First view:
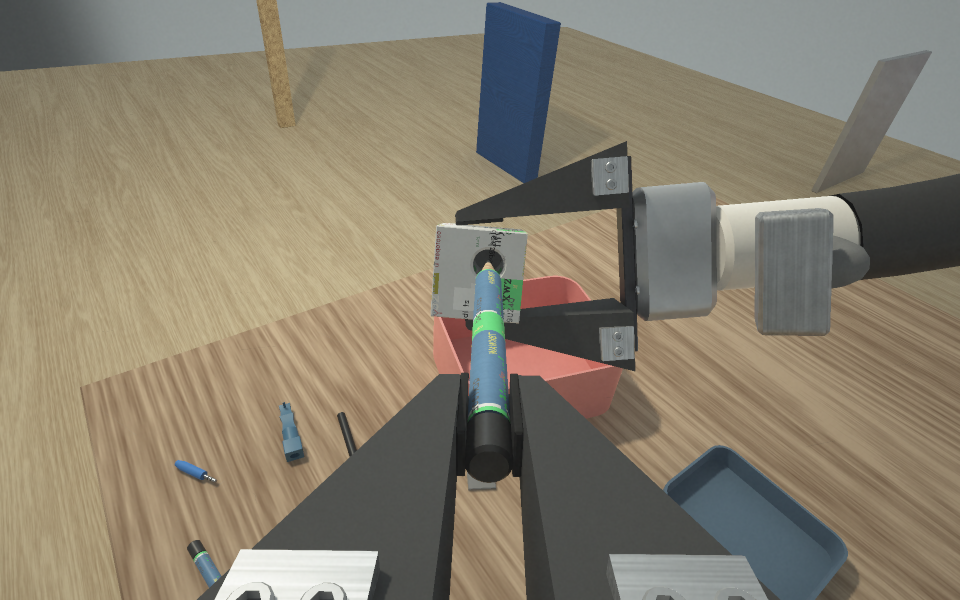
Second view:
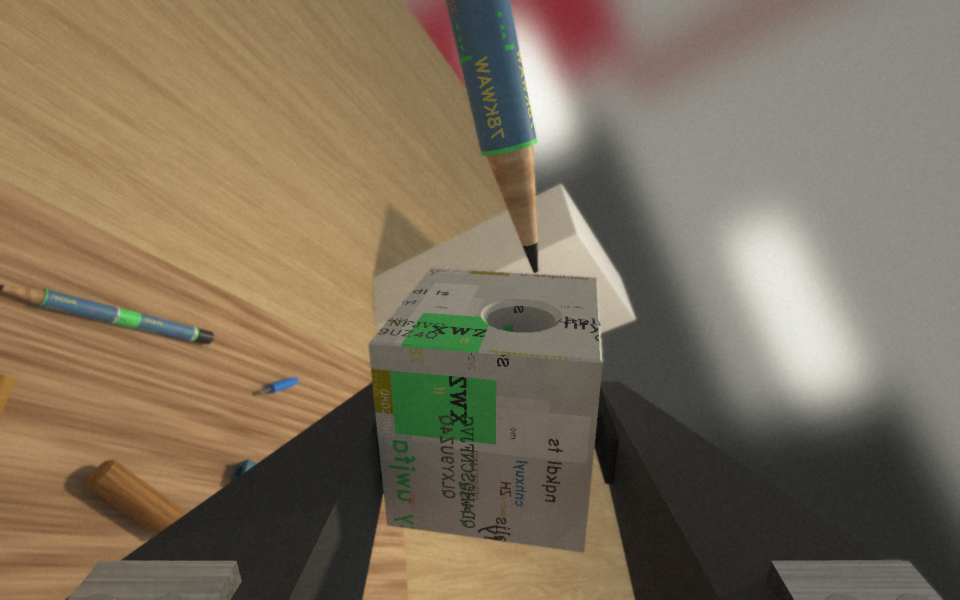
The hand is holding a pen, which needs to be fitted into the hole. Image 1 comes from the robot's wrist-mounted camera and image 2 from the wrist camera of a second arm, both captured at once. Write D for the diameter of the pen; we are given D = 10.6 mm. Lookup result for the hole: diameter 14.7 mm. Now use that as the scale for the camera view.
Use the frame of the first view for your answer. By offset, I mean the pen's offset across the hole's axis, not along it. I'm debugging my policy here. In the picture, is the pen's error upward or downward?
Upward
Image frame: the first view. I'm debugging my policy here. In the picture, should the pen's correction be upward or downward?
Downward
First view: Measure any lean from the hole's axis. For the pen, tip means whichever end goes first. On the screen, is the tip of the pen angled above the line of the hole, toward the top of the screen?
Yes
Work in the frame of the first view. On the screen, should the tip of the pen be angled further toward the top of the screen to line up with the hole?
No
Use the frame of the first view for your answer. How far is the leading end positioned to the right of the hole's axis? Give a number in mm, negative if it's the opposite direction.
0.0
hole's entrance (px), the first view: (488, 265)
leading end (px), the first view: (488, 261)
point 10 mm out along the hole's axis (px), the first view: (488, 267)
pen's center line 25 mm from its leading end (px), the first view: (488, 281)
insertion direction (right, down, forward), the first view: [0.00, -0.18, 0.98]
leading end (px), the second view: (535, 271)
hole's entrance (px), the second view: (521, 314)
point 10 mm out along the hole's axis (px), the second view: (522, 269)
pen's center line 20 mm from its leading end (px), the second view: (514, 174)
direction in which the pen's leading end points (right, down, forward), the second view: [0.23, 0.90, 0.37]
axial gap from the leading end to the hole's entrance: 9.6 mm
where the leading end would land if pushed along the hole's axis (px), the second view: (534, 315)
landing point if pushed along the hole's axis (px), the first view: (488, 259)
